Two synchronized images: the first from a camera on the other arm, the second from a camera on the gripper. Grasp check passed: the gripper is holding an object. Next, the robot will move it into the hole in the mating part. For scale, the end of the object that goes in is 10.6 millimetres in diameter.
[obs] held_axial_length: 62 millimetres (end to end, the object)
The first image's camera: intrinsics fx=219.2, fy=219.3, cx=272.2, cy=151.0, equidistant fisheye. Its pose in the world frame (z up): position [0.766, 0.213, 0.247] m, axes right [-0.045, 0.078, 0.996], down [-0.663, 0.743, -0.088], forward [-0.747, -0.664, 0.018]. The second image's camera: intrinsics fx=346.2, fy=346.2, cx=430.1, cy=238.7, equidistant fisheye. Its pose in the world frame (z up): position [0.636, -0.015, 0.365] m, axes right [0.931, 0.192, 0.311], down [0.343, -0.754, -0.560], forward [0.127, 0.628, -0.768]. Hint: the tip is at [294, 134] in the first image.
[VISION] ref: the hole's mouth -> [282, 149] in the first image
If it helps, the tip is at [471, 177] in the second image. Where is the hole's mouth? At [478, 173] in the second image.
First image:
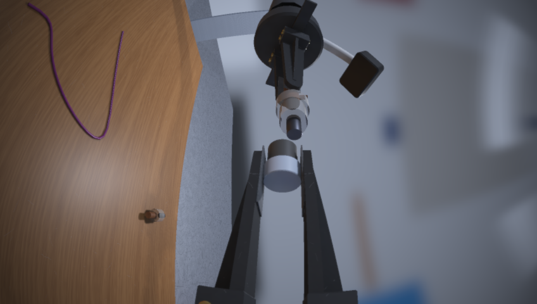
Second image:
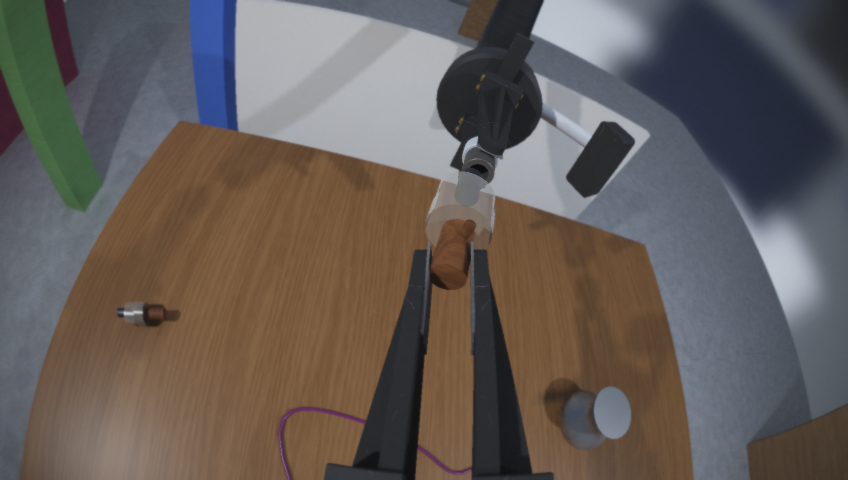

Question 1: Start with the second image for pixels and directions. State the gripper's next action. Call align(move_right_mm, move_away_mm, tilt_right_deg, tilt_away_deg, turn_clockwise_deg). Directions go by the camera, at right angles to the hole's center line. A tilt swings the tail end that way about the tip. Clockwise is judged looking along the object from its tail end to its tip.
align(3.1, 9.0, 1, 0, 0)
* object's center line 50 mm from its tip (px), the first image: [291, 96]
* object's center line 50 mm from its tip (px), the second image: [453, 252]
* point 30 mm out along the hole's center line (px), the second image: [472, 207]
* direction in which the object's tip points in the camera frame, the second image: [0.21, -0.67, 0.71]
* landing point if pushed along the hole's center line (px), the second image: [474, 157]
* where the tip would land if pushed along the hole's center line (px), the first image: [295, 155]

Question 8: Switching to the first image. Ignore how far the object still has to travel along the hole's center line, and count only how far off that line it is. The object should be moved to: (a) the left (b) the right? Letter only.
a

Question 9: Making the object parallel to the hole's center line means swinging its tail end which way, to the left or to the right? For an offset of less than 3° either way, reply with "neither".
neither

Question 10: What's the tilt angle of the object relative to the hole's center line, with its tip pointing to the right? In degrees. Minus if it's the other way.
0
